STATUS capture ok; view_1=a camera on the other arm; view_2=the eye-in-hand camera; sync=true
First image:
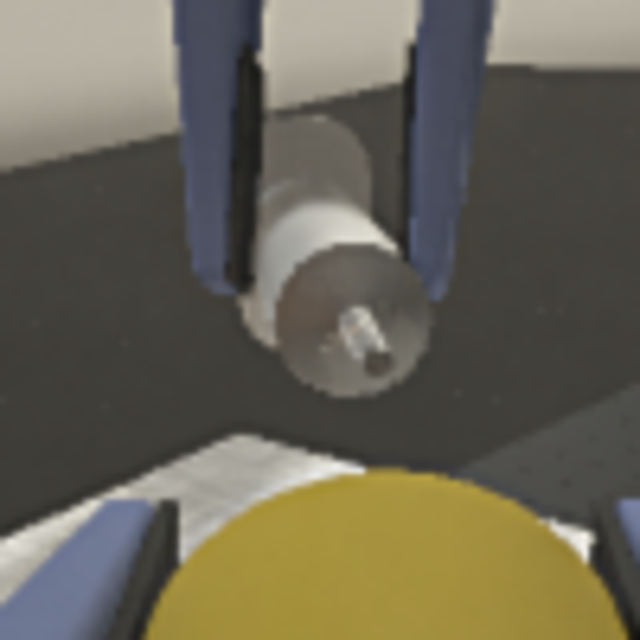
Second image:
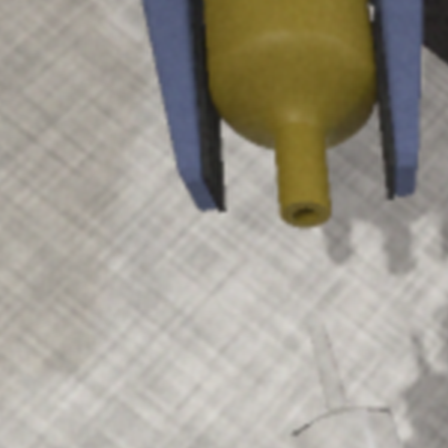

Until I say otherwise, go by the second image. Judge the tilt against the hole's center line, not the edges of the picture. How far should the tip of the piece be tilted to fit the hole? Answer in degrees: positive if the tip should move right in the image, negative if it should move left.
+9°

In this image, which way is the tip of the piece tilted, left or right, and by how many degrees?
Left, 9 degrees

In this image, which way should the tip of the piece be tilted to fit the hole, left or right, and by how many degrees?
Right, 9 degrees

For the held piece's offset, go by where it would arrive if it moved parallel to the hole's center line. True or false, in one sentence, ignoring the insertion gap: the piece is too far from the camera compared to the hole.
False, it is not too far from the camera.
